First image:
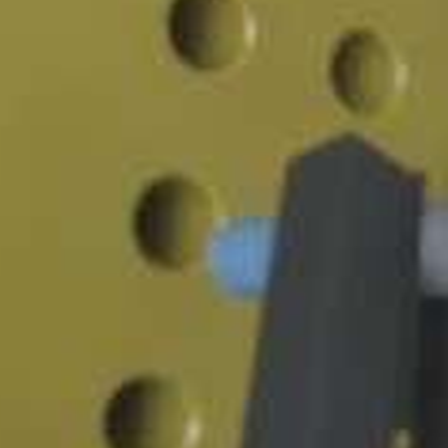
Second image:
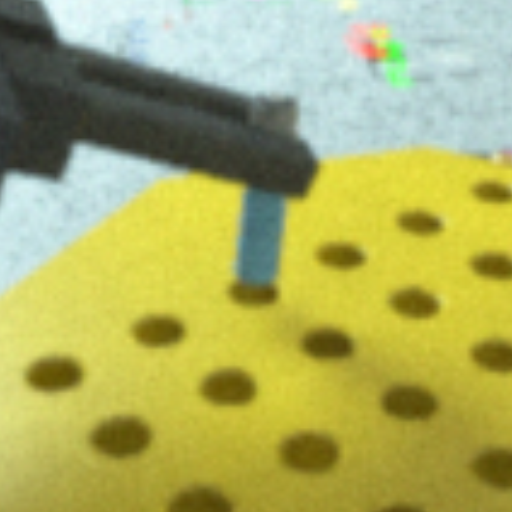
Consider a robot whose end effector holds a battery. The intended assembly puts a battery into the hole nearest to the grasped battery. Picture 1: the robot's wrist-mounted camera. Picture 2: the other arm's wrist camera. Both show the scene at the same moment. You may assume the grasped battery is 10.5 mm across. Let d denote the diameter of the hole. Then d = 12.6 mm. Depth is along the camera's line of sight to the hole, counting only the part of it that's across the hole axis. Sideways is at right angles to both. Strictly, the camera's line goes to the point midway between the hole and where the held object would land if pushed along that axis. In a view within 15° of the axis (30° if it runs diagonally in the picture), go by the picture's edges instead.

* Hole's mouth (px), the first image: [178, 224]
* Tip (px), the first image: [239, 257]
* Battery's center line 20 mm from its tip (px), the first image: [341, 254]
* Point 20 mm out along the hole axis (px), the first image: [264, 236]
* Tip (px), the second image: [256, 274]
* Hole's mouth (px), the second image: [255, 290]
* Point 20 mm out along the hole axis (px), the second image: [254, 218]
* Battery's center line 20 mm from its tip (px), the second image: [265, 198]
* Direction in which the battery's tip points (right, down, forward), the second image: [-0.11, 0.87, 0.49]
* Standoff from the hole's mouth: 8.2 mm
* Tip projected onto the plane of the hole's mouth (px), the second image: [256, 303]
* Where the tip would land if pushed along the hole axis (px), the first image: [205, 251]
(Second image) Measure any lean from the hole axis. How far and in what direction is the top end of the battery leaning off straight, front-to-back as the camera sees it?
2° away from the camera
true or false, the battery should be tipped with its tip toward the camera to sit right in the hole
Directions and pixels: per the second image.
false
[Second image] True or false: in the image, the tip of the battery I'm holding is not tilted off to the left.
False
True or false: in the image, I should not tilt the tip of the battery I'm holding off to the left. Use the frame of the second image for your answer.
True
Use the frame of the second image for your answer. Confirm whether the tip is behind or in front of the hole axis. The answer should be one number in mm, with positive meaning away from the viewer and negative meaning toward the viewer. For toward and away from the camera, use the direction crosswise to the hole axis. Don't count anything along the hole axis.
-5.5
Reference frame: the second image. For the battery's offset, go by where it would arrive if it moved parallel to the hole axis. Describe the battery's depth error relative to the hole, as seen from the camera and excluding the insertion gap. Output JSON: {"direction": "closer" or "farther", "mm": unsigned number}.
{"direction": "closer", "mm": 5.5}
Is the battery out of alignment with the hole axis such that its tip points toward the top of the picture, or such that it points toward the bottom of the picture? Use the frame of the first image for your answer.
Down
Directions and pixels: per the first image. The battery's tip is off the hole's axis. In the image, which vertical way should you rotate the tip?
Up
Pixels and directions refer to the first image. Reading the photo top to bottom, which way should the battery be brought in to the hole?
Toward the top
